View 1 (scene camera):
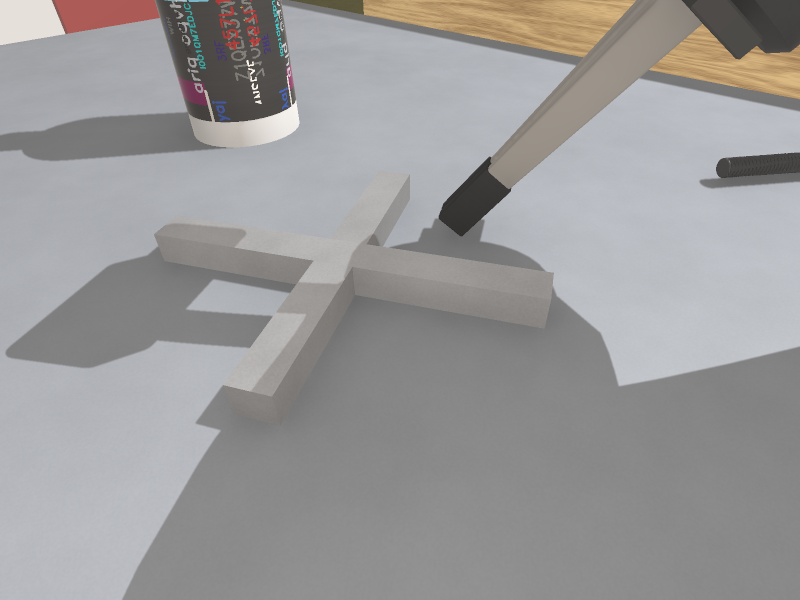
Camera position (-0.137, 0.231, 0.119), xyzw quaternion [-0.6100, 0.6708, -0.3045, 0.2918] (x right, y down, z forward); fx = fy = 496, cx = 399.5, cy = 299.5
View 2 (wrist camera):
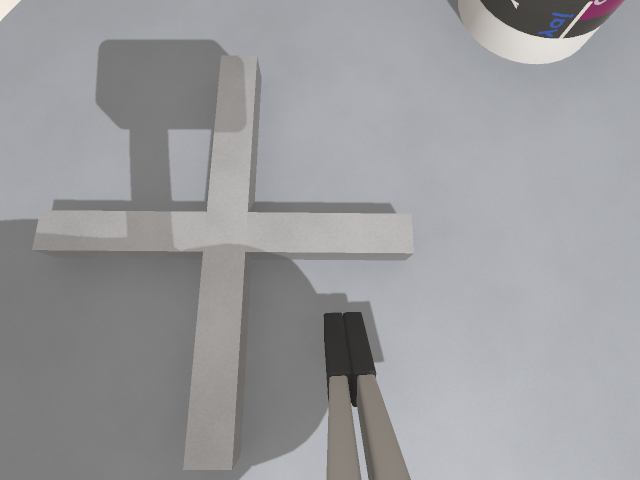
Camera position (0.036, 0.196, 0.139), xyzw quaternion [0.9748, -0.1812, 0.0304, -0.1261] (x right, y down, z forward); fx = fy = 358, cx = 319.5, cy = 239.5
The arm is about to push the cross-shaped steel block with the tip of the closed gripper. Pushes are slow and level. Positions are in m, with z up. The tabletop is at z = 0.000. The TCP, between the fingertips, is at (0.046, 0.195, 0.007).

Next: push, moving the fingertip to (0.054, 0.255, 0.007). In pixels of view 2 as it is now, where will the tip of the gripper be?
(305, 176)

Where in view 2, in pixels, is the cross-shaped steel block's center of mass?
(229, 236)

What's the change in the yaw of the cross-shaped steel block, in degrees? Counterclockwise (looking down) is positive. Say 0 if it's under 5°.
27
